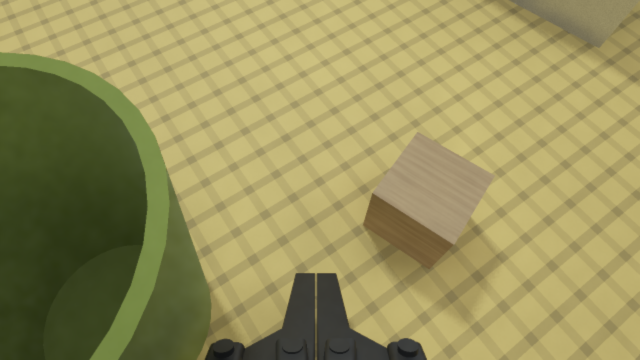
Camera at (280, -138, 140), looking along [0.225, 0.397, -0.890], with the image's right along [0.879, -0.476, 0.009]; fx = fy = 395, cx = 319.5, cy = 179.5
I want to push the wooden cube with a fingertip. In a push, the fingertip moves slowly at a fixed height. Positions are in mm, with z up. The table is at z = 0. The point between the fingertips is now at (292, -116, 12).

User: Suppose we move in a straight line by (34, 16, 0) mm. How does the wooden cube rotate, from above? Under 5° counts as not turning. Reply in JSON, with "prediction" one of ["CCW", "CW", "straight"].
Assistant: {"prediction": "CW"}

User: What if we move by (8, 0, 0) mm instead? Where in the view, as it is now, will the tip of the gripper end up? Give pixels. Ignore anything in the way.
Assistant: (338, 283)

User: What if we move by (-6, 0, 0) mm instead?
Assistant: (299, 305)

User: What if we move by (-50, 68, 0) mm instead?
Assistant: (102, 194)

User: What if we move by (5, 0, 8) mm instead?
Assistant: (329, 283)

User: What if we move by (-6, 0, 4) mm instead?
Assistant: (299, 304)
